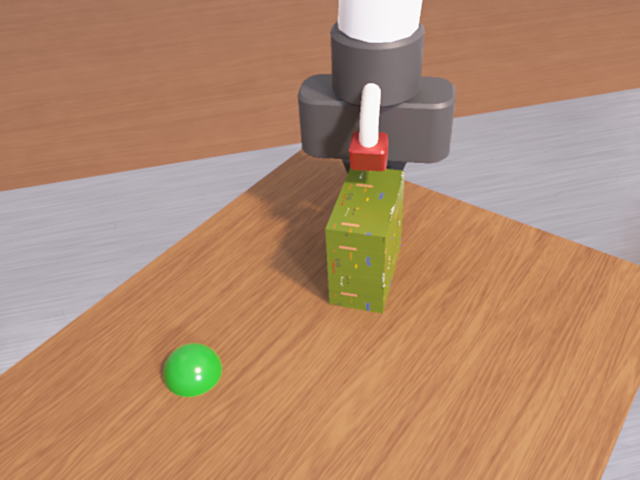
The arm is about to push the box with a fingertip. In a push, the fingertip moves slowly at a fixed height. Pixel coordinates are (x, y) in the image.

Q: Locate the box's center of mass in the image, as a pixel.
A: [367, 238]
